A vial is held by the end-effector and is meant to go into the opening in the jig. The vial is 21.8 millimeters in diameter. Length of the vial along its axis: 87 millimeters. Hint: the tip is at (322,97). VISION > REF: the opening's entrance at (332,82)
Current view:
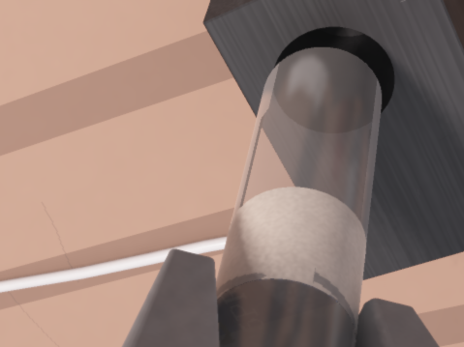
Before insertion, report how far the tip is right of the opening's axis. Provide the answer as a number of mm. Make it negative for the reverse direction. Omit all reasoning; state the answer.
-1
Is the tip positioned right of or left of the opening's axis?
Left
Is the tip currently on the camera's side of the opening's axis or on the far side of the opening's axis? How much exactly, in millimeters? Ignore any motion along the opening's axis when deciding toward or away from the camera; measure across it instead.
Camera's side, 3 mm
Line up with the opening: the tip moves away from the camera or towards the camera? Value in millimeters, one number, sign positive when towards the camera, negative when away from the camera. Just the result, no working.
-3
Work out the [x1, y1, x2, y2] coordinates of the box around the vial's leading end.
[269, 49, 376, 141]
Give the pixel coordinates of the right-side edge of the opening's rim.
(393,89)
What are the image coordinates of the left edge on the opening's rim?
(272,74)
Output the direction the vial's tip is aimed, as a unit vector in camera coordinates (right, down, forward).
[0.23, -0.70, 0.67]
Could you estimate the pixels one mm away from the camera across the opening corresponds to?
4.6
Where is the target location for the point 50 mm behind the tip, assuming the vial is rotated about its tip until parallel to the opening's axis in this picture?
(291,269)
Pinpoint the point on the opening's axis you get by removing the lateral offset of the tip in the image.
(327,110)
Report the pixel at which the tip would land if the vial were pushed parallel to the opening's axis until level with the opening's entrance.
(326,69)
